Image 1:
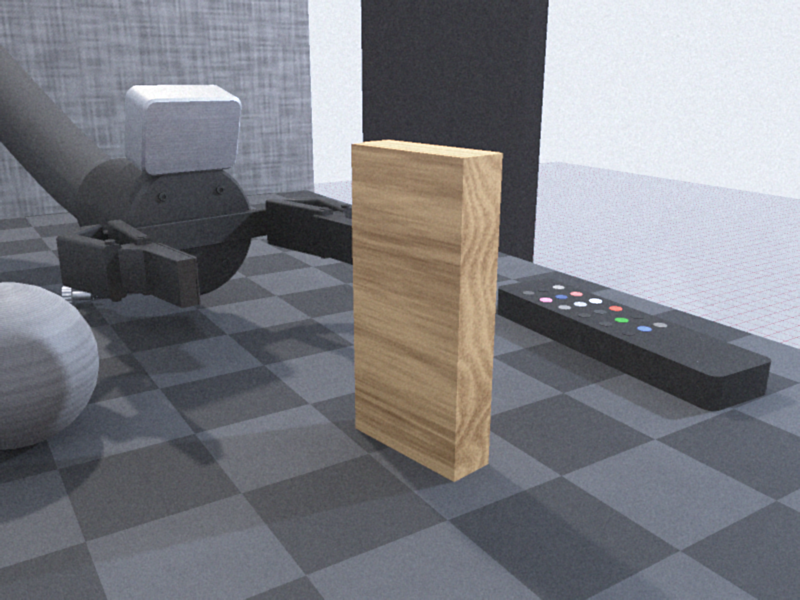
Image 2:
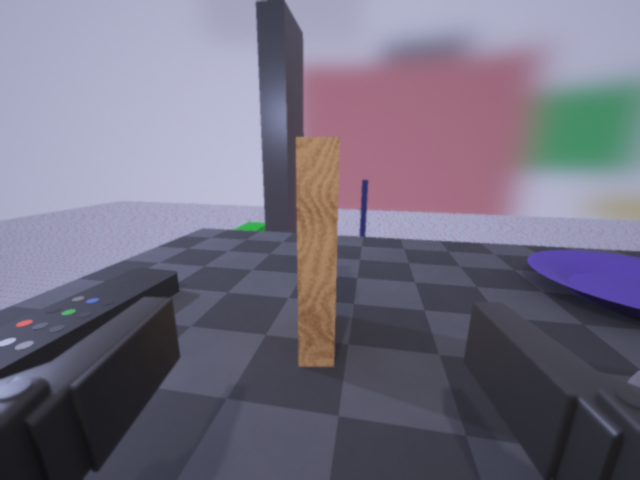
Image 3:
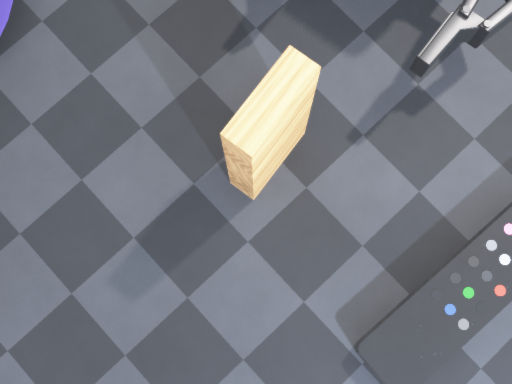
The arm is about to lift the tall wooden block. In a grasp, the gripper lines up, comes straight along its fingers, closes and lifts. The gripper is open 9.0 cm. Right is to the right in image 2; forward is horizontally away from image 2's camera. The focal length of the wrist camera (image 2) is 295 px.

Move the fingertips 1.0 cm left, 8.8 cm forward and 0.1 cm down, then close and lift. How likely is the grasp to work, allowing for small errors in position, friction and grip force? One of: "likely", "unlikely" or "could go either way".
likely

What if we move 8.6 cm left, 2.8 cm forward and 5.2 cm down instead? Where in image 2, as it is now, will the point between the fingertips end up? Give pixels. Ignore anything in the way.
(129, 395)
